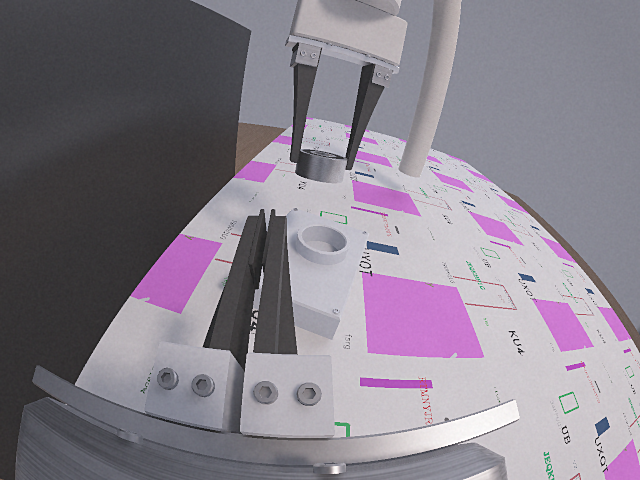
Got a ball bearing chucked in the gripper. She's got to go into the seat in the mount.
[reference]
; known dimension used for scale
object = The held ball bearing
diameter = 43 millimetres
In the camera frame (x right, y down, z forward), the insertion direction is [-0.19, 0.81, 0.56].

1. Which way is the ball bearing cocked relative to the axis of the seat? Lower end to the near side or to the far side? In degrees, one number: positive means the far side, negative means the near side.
-8
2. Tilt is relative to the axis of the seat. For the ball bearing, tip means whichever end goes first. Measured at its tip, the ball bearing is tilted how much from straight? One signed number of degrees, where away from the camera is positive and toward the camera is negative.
-8°
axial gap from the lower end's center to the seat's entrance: 57 mm
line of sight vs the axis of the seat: 57°
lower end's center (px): (318, 176)
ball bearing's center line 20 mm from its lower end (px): (323, 154)
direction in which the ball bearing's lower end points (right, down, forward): [-0.19, 0.88, 0.44]
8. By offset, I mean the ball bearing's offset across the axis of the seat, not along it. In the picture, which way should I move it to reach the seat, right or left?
right
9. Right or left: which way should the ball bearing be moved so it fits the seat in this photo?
right
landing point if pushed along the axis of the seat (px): (308, 229)
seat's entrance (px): (324, 237)
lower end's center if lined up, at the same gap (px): (337, 183)
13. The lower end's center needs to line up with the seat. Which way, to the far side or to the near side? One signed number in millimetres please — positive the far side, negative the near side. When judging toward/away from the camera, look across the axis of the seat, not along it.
-8
